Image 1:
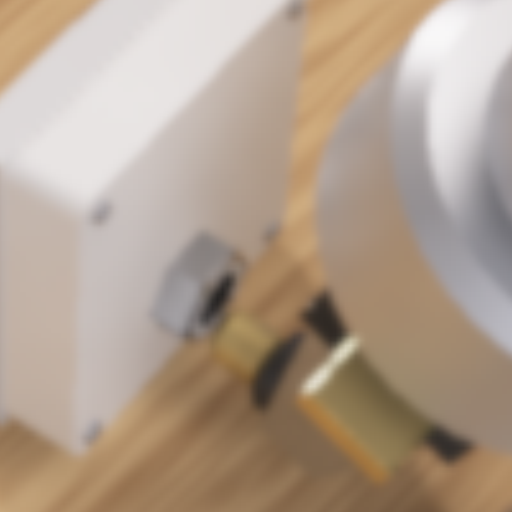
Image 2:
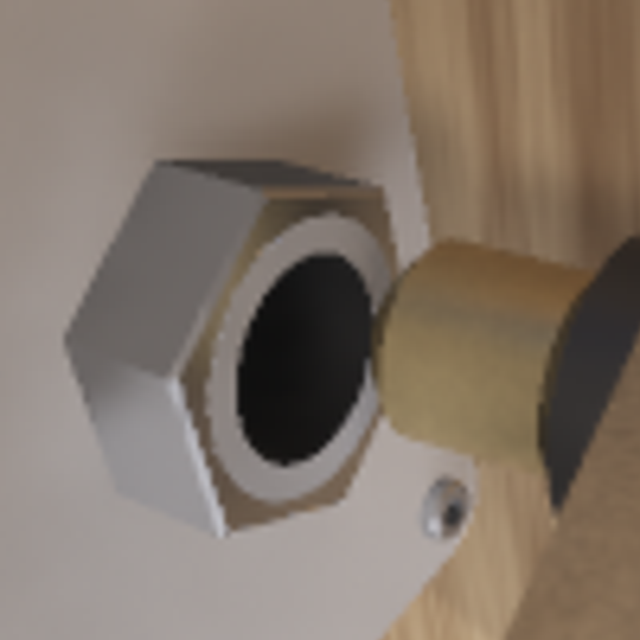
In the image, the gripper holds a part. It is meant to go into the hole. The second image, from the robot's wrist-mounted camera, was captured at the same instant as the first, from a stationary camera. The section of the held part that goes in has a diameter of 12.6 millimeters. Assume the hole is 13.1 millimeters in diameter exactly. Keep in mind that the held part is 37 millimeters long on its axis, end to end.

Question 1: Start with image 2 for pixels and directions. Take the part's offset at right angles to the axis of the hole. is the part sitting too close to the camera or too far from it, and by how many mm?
too far from the camera, 5.5 mm
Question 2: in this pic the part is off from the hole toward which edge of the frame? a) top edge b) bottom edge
a
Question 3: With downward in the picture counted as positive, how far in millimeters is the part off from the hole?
-3.4 mm
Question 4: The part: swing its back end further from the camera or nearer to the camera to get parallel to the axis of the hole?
Nearer
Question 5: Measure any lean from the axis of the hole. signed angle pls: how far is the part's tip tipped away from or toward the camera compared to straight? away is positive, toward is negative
-5°
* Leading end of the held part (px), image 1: (222, 329)
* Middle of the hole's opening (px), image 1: (217, 298)
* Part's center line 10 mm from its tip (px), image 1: (261, 356)
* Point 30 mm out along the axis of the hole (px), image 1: (341, 371)
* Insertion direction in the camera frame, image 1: [-0.82, -0.45, 0.35]
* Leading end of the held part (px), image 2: (407, 332)
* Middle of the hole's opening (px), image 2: (307, 359)
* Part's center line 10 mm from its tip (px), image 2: (553, 371)
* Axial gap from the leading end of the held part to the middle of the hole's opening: 2.7 mm
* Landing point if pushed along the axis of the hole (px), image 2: (373, 321)
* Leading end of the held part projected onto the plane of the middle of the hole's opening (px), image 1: (211, 322)
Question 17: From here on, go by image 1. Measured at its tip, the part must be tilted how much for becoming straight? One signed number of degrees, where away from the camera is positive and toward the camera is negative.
+2°
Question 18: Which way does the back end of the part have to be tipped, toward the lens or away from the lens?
Toward the lens
